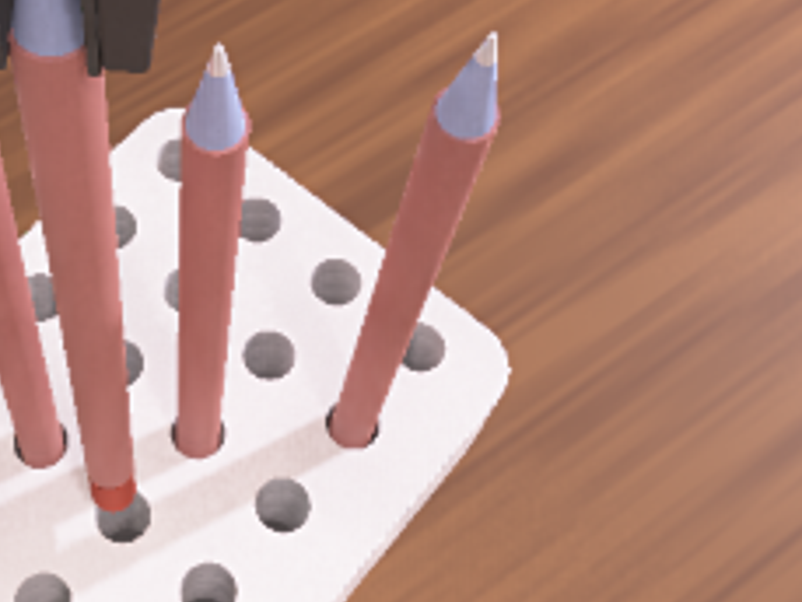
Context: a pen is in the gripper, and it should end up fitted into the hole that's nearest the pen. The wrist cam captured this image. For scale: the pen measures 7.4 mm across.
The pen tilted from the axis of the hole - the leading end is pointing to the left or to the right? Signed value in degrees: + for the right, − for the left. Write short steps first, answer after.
Leading end at (113, 491)
50 mm back along its center line: (99, 384)
If it were straight, that would be at (99, 384)
The difference has a component of 0.0 px to the left
At about 7.75 px/mm, that's 0.0 / 7.75 = 0.0 mm
Its top leans asin(0.0 / 50) = 0° that way
Final answer: 0
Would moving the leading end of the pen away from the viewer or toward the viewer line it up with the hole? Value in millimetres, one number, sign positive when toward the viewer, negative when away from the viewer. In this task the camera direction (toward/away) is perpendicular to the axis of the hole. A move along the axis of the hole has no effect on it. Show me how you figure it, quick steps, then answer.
Leading end at (113, 491), hole at (122, 514)
Gap along the axis ≈ 8.7 mm
Pushed straight in, it lands at (115, 505)
Its miss has a component of 10.5 px away from the viewer
Scale that way ≈ 5.93 px/mm
Offset = 10.5 / 5.93 = 1.8 mm
Final answer: 1.8
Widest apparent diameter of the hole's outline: 57 px
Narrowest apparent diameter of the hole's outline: 56 px
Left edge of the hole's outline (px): (94, 519)
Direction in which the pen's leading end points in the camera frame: [-0.03, 0.46, 0.89]
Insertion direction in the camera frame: [-0.03, 0.46, 0.89]
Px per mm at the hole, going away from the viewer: 5.9
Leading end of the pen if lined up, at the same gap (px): (121, 500)
